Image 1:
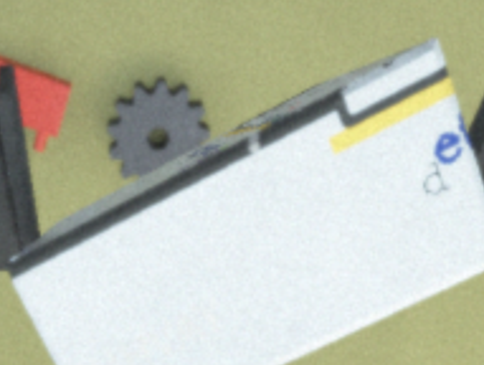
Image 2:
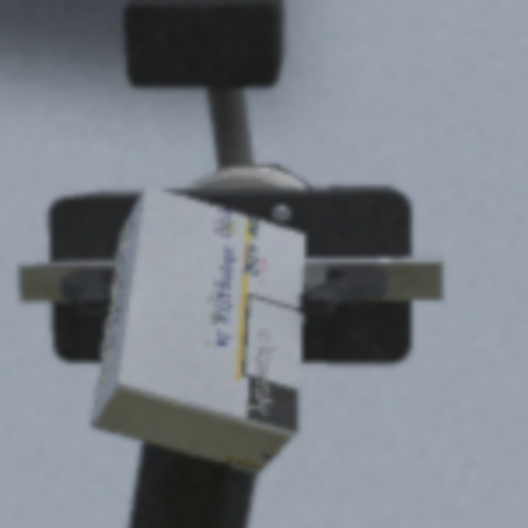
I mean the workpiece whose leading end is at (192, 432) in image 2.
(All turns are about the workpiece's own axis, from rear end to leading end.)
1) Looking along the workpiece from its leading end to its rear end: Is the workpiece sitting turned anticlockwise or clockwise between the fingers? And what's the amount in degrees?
27° clockwise
